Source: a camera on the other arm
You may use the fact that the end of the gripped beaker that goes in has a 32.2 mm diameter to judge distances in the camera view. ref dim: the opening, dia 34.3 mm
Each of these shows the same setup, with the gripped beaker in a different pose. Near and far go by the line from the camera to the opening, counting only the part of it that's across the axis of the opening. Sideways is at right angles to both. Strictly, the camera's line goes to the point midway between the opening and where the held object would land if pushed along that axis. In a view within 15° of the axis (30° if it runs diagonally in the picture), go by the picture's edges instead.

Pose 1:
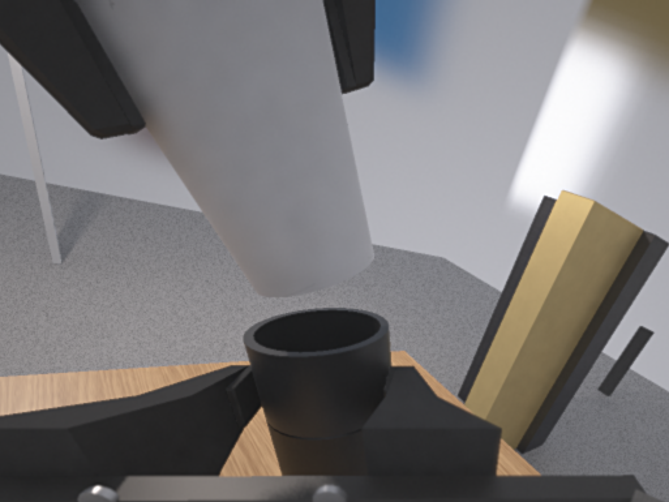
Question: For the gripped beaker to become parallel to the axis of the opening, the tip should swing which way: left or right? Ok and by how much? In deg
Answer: 13.5° left
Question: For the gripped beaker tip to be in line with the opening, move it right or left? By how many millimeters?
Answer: 1.5 mm left
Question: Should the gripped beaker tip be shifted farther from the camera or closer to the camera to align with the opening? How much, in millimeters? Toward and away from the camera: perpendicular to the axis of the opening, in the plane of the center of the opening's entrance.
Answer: 1.7 mm closer
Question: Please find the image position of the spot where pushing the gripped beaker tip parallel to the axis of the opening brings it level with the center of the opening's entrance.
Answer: (324, 325)

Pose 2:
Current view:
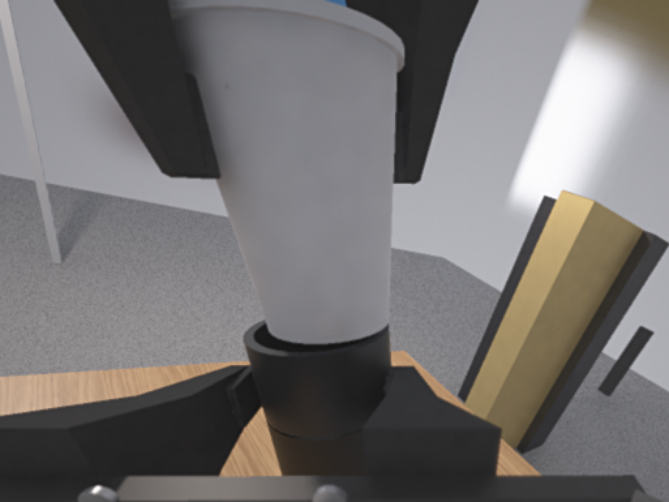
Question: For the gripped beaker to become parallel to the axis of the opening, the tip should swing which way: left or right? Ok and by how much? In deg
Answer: 0.0°
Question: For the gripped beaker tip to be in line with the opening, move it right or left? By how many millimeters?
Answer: 3.3 mm left
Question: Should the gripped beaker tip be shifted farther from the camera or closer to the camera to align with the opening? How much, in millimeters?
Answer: 1.6 mm farther
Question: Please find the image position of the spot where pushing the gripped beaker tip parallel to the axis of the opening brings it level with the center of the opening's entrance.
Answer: (332, 328)

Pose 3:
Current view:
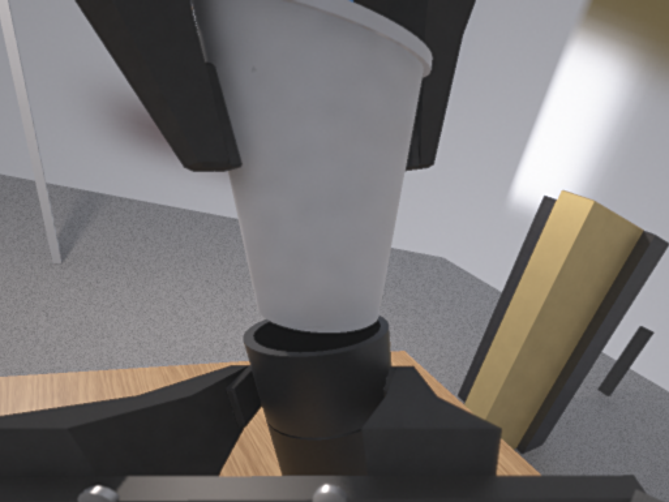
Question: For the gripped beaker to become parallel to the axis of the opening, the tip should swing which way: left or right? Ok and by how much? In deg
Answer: 7.9° right
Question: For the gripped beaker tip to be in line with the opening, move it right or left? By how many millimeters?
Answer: 1.2 mm left
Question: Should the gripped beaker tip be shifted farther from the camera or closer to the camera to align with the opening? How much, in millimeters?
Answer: 1.8 mm closer
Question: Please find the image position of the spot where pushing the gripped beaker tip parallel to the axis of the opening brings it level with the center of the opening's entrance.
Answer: (323, 325)

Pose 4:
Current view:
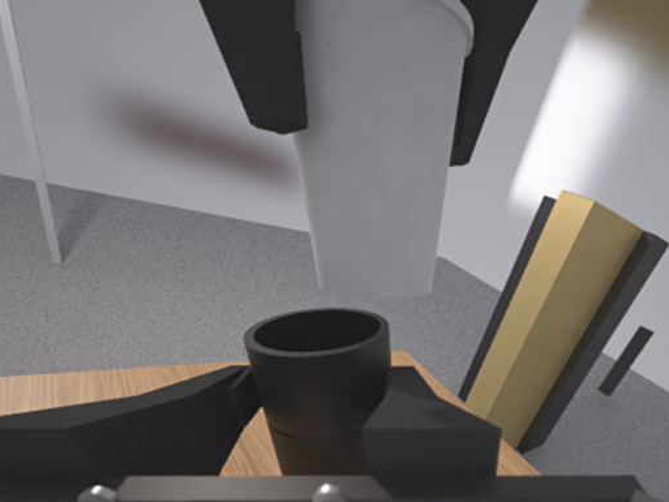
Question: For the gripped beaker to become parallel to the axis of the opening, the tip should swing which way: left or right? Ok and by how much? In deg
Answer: 4.0° right
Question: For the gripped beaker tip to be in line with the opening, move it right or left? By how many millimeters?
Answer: 17.4 mm left
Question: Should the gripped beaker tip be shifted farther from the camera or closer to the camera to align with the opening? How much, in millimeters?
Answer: 5.1 mm closer
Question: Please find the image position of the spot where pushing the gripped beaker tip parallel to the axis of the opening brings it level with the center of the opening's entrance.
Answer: (379, 318)

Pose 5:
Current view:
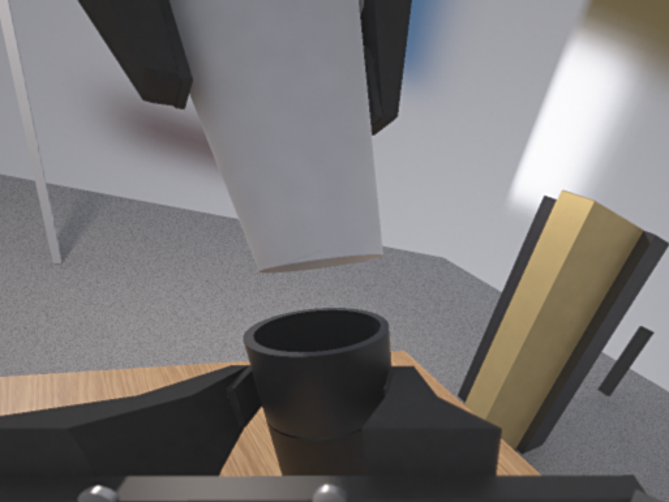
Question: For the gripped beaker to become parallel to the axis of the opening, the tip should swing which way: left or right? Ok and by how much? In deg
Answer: 4.9° left
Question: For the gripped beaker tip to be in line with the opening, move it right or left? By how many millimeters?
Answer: 3.7 mm left
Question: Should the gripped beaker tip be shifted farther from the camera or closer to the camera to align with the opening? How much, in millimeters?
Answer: 2.2 mm closer
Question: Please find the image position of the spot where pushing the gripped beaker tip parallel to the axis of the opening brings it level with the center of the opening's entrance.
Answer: (332, 324)

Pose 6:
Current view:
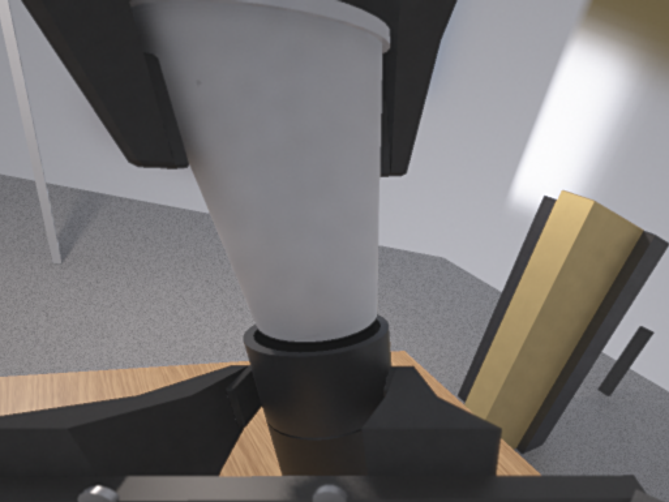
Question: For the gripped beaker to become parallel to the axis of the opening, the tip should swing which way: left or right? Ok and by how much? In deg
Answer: 0.9° left
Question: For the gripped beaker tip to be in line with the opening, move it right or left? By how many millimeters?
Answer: 0.4 mm left
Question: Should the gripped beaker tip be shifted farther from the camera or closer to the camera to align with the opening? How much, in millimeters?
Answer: 0.2 mm closer
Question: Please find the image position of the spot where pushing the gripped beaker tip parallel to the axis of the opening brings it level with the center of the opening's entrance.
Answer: (321, 327)

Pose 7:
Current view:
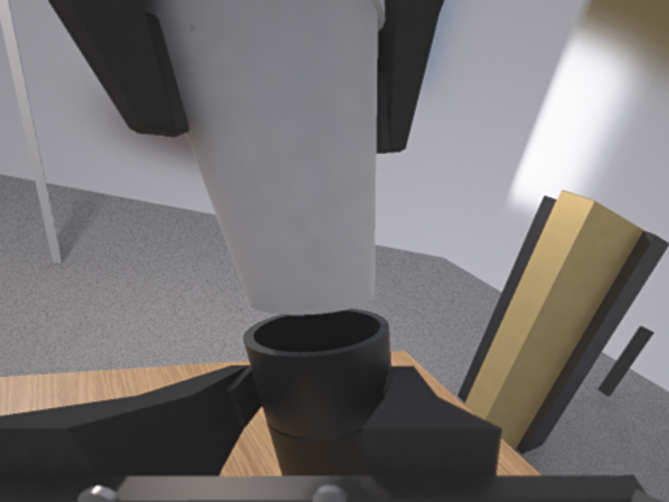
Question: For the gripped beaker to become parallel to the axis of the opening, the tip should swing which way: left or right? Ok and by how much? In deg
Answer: 0.0°
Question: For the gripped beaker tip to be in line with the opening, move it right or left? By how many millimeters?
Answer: 0.0 mm
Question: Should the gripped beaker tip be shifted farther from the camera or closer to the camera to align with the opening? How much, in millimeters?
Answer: 0.0 mm
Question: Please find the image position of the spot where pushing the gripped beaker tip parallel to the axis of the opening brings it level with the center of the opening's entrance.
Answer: (319, 328)

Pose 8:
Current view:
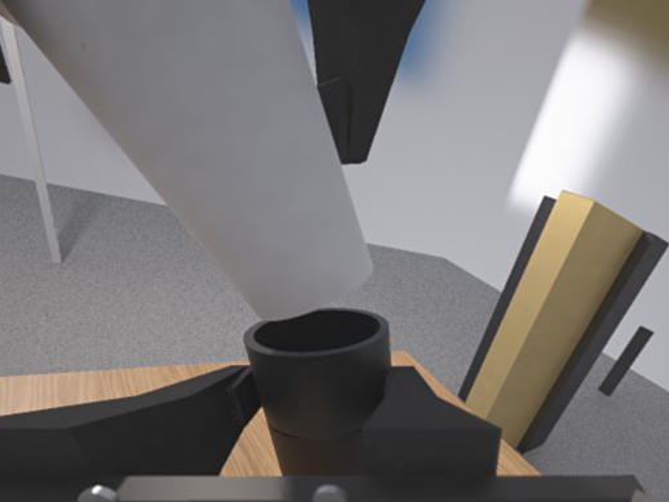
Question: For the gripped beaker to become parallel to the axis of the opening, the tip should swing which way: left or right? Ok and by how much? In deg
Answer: 19.0° left
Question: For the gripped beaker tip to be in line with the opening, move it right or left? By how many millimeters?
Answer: 0.7 mm left
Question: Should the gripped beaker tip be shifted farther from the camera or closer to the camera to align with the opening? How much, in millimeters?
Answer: 2.2 mm farther
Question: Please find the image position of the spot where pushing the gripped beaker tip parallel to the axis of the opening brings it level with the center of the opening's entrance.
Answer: (323, 330)
